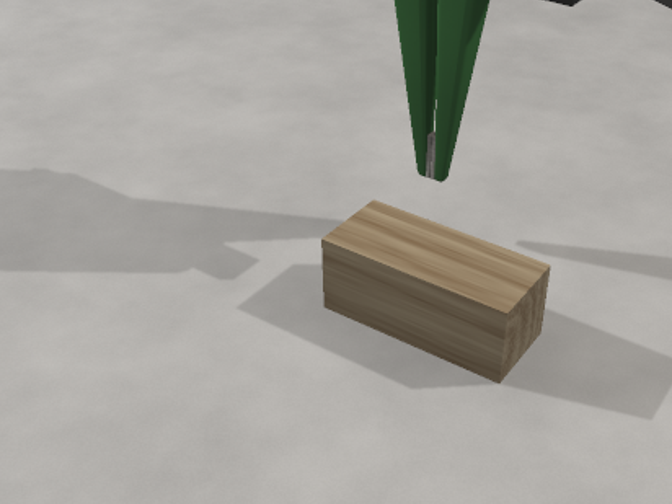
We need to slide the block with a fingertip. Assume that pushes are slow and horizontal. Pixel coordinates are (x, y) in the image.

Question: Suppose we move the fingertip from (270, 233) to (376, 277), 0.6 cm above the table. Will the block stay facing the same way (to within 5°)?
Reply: Yes
